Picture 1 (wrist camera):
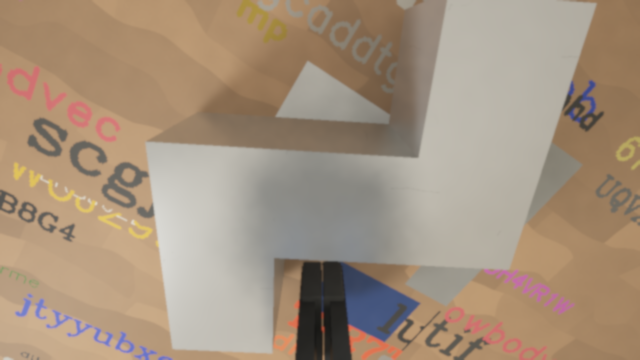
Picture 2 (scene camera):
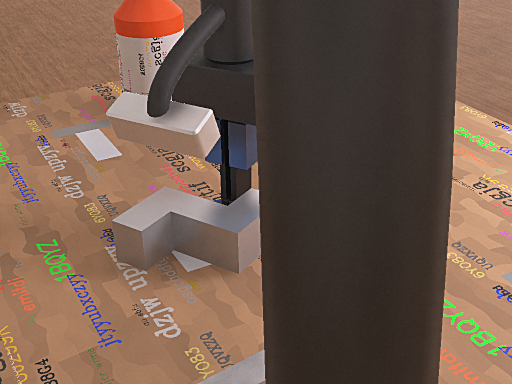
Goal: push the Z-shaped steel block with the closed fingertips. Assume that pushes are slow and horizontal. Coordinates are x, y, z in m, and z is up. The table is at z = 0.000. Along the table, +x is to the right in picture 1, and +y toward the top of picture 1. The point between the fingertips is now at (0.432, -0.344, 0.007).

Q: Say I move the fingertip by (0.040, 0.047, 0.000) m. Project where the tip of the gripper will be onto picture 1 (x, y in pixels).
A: (455, 166)

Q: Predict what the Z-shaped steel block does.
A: It slides, and turns counterclockwise by about 25° (seen from above).

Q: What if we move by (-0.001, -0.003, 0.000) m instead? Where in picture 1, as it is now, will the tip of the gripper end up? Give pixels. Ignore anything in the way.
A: (318, 298)
